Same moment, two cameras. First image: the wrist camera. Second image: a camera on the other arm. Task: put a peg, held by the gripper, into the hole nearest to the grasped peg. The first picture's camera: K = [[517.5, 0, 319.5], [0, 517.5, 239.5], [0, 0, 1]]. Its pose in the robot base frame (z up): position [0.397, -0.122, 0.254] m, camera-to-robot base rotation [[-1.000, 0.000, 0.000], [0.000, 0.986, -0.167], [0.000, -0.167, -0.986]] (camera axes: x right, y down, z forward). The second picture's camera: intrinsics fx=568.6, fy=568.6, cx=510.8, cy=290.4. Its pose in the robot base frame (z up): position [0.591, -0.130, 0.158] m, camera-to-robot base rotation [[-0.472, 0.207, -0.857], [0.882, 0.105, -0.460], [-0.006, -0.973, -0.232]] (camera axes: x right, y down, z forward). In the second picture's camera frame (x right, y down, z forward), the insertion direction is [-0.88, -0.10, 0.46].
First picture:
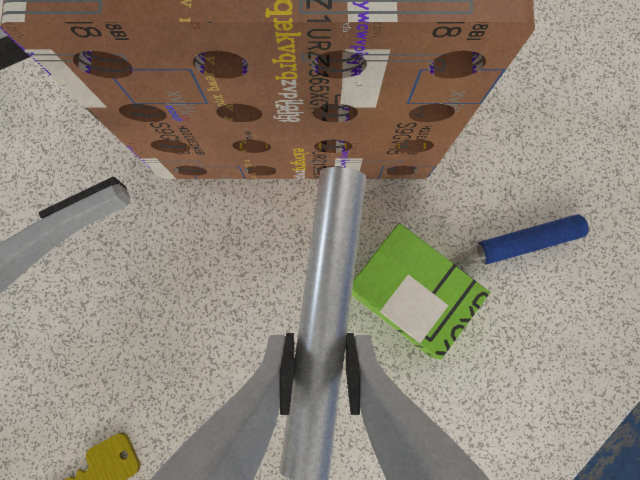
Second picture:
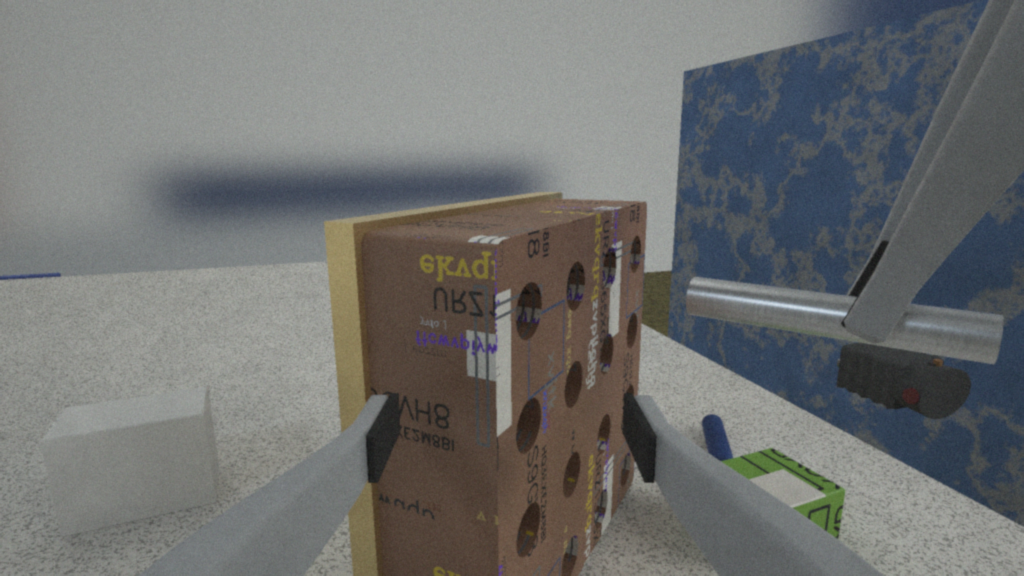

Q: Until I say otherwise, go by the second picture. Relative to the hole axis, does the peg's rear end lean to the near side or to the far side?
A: near side
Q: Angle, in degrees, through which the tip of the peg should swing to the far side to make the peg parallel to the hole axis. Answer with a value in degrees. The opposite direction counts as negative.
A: -7
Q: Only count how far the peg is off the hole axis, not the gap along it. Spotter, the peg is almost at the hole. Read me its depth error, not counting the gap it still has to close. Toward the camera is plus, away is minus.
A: -2.9 mm
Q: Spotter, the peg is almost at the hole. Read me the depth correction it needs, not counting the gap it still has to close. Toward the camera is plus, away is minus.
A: +2.9 mm
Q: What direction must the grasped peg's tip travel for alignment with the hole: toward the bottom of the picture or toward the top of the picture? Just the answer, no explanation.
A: up
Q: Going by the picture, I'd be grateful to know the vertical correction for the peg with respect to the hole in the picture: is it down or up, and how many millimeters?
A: Up, 7.0 mm
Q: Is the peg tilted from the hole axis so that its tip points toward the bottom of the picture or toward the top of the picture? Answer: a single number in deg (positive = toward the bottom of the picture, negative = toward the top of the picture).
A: -2
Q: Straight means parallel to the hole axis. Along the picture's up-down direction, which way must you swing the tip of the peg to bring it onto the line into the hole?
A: Downward
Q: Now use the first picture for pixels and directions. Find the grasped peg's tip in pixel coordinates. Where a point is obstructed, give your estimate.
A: [343, 174]
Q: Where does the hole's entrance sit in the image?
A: [339, 65]
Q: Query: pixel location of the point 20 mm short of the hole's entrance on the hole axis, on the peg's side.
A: [339, 132]
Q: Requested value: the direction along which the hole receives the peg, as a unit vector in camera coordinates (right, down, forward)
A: [0.00, -0.99, 0.17]
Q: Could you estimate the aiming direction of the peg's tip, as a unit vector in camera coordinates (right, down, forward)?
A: [0.13, -0.98, 0.16]
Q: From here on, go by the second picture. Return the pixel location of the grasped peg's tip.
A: [692, 295]
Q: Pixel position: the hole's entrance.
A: [609, 268]
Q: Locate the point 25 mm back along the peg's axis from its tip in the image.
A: [768, 306]
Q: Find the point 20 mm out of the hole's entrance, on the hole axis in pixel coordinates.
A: [664, 273]
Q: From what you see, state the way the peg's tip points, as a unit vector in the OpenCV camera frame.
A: [-0.81, -0.14, 0.57]
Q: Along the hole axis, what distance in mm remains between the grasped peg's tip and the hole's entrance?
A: 30.0 mm
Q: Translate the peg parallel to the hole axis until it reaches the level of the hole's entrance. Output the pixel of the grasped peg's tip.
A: [610, 287]
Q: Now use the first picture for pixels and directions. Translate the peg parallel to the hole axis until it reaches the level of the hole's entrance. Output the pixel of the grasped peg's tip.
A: [342, 77]
